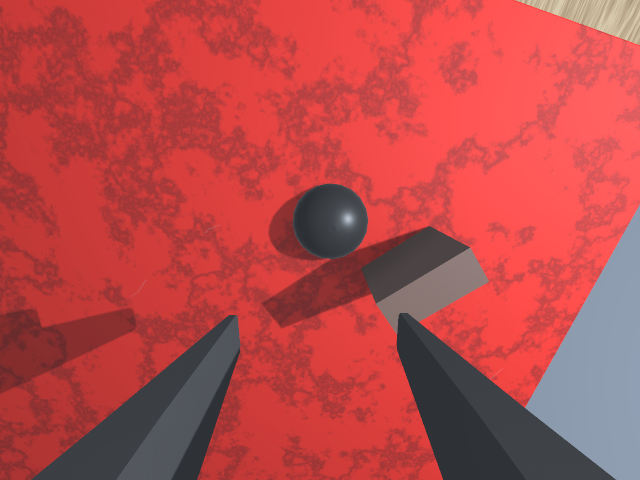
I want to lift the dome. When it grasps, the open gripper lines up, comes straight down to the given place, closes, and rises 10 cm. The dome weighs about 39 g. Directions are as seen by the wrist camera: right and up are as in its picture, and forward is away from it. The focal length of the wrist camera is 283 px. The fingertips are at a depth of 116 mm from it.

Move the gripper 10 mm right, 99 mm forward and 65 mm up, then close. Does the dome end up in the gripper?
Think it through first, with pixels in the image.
Open fingertips: (289, 204) and (374, 203)
Their height above the table: 19 mm
Way in: clear.
The fingers overlap it by 11 mm from their tips.
They meet a corner or a slope.
That's too steep for friction to hold.
Answer: No

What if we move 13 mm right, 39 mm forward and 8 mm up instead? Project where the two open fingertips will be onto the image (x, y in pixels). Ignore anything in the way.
(283, 294) and (401, 293)

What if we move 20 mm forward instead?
(251, 318) and (386, 316)

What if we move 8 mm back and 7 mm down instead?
(233, 355) and (403, 353)
